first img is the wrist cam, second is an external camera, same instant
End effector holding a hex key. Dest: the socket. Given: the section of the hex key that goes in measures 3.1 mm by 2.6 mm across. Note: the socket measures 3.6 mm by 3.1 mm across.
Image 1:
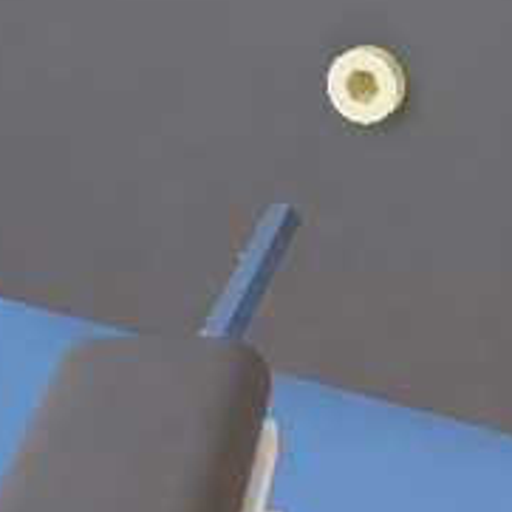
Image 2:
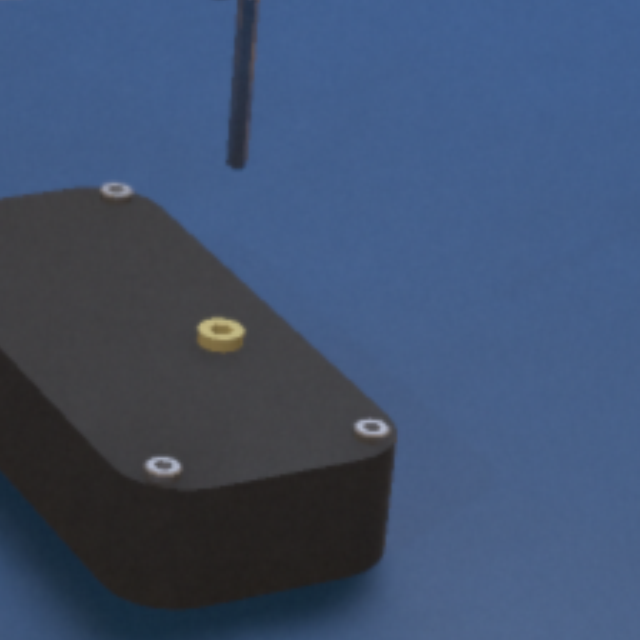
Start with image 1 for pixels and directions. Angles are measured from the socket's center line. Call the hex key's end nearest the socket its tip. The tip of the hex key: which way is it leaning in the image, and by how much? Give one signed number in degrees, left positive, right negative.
10°
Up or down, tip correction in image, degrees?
Down 9°
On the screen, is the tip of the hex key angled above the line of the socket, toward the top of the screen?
Yes
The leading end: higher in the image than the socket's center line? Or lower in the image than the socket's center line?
lower
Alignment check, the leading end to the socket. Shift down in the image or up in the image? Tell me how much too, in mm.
up, 4 mm
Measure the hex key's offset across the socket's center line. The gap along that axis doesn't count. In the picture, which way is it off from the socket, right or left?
right
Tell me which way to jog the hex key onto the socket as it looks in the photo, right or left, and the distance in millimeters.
Left, 5 millimeters
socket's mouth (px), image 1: (361, 87)
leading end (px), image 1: (282, 218)
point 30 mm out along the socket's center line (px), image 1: (221, 173)
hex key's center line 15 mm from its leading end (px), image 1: (235, 308)
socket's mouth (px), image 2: (221, 329)
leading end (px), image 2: (236, 164)
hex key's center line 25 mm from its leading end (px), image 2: (246, 20)
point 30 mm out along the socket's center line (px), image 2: (237, 143)
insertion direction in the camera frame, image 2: [-0.10, 0.90, 0.42]
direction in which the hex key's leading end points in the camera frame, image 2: [-0.09, 0.79, 0.61]
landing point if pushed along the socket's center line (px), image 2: (221, 347)
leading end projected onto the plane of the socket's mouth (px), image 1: (411, 127)
